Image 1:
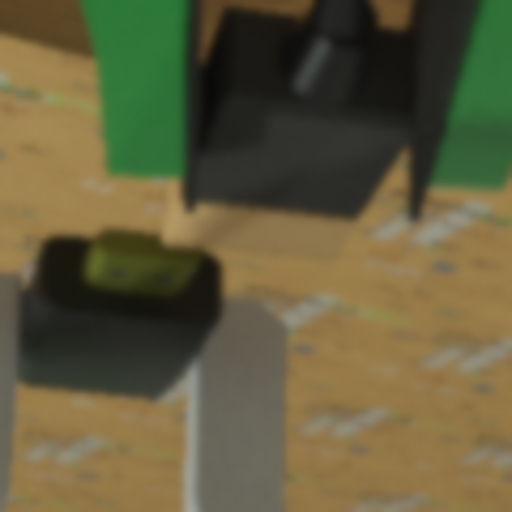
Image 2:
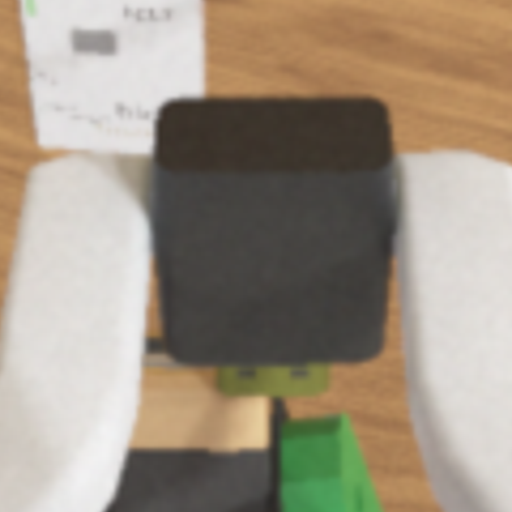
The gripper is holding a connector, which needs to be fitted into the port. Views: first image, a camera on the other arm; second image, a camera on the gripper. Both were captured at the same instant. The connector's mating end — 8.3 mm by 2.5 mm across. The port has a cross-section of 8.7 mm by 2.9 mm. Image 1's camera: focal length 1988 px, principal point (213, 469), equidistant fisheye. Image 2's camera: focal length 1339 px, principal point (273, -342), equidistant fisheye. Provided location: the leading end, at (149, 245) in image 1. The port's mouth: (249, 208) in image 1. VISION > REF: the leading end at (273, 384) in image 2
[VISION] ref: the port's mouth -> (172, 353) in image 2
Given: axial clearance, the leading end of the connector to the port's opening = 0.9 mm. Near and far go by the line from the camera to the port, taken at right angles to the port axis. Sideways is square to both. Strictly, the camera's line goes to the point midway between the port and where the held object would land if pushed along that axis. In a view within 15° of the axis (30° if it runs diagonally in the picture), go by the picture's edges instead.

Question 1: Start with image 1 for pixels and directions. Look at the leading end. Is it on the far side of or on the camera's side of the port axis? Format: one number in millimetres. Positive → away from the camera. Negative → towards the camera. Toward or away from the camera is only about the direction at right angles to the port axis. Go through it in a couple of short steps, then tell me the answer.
Image 1: leading end at (149, 245), port at (249, 208)
Image 2: leading end at (273, 384), port at (172, 353)
Let g be the gap along the axis, d the offset away from image 1's camera, and s the offset to the right in image 1
s ≈ -5.7 mm
In image 1 it looks 6.0 mm out along the axis: 0.45 g - 0.89 d - 0.04 s = 6.0
In image 2 it looks -3.3 mm out along the axis: 0.58 g + 0.8 d - 0.16 s = -3.3
Solving: g = 1.0 mm, d = -6.0 mm
Answer: -6.0
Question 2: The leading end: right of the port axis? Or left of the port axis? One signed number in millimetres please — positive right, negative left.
-5.7
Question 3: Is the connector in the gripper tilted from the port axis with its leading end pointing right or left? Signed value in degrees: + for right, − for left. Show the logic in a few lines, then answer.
Leading end at (149, 245)
20 mm back along its center line: (105, 334)
If it were straight, that would be at (112, 336)
The difference has a component of 6.8 px left
At about 11.71 px/mm, that's 6.8 / 11.71 = 0.6 mm
Its back end leans asin(0.6 / 20) = 2° that way, so its leading end points right
Answer: 2
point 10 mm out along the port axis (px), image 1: (224, 257)
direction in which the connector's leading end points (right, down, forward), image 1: [0.22, -0.27, -0.94]
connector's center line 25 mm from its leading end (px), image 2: (273, 153)
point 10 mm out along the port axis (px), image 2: (161, 273)
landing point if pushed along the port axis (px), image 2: (273, 391)
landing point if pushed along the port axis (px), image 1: (151, 240)
